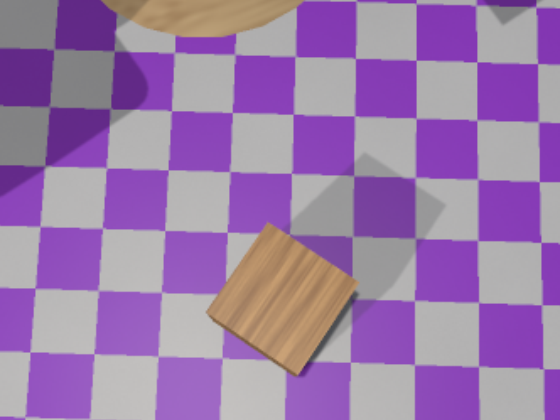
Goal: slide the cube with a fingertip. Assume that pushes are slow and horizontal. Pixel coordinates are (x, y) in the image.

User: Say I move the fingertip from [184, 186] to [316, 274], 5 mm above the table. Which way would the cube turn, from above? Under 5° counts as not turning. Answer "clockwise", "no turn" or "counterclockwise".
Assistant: clockwise
